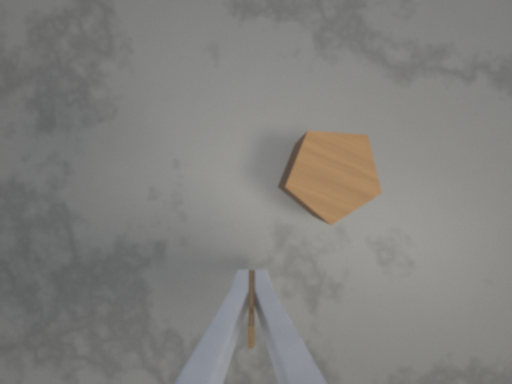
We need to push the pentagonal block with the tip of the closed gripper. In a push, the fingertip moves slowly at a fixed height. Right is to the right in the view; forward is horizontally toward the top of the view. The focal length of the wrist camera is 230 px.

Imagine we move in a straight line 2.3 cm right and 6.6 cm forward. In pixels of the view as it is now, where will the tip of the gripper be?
(294, 155)

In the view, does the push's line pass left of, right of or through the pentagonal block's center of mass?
Left of it

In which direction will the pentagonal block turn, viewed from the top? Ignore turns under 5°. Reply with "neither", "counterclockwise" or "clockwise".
clockwise
